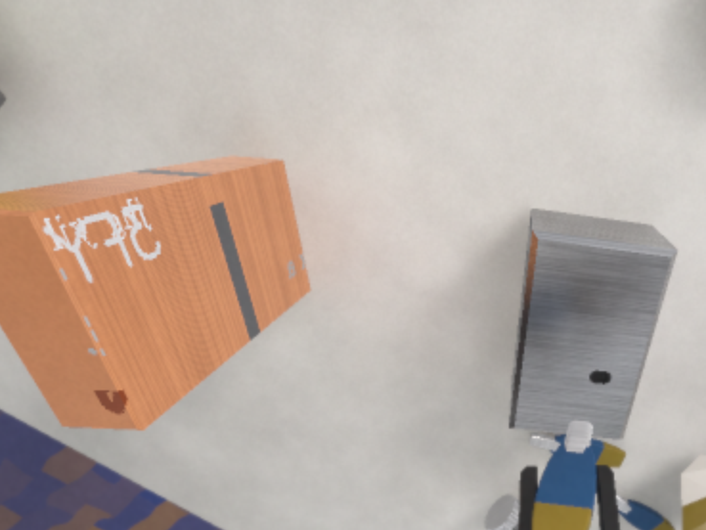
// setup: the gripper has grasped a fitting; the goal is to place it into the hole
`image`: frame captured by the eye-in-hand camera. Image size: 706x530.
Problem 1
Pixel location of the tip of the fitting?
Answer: (580, 426)

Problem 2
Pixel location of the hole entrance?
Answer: (600, 377)

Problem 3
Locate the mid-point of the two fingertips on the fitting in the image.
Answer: (566, 469)

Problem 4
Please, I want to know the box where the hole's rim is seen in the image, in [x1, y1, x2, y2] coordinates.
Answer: [589, 370, 611, 384]

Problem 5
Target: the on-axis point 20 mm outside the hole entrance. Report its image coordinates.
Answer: (609, 412)

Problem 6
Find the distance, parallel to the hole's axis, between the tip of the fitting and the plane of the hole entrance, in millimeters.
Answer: 28.2 mm

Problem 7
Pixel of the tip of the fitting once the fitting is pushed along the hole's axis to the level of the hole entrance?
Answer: (572, 374)

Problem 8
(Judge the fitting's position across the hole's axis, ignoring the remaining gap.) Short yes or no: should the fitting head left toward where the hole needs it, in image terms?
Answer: No

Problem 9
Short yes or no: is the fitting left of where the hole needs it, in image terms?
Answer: Yes

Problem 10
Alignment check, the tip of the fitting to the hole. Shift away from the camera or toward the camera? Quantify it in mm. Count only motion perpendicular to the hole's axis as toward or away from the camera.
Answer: 3.4 mm away

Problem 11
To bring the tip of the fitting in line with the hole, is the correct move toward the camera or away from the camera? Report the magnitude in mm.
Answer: 3.4 mm away

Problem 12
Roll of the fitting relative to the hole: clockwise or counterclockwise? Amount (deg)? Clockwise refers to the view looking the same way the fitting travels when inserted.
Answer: 9° counterclockwise
